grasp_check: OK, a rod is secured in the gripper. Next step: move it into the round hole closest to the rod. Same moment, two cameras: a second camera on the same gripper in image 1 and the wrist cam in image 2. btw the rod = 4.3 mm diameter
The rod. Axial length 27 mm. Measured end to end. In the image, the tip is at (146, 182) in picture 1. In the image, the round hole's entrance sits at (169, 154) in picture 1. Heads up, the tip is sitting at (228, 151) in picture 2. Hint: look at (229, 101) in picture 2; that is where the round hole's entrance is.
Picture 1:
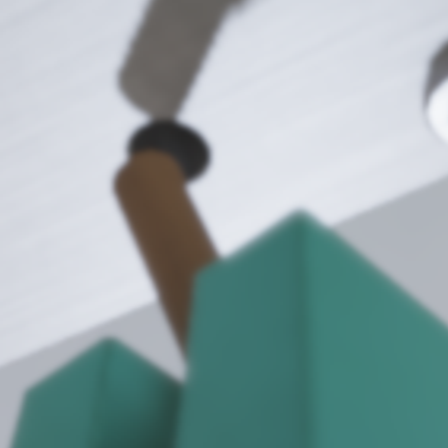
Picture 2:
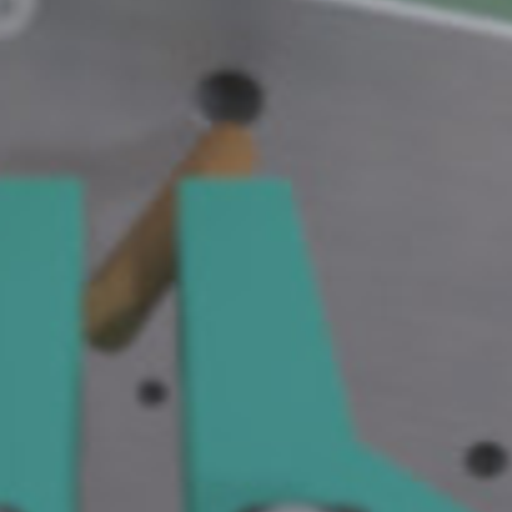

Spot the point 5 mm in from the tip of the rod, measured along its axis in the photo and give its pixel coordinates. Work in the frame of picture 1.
(168, 231)
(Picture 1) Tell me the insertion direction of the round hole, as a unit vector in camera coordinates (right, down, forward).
[-0.02, -0.78, 0.63]
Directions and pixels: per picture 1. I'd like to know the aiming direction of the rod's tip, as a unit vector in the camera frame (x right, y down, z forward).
[-0.37, -0.69, 0.62]
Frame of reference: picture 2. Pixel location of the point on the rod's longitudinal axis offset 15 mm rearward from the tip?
(163, 238)
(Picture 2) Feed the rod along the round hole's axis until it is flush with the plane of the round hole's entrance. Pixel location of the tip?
(227, 118)
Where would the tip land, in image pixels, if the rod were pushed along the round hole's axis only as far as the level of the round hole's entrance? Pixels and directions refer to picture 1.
(152, 139)
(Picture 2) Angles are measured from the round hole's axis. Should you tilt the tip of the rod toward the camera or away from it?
toward
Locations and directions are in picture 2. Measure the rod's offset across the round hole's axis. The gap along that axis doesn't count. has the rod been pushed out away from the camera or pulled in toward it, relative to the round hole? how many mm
pushed out away from the camera, 1.5 mm
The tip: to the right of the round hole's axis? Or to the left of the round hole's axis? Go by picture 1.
Left
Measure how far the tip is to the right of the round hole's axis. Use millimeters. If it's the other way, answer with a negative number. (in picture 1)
-1.1
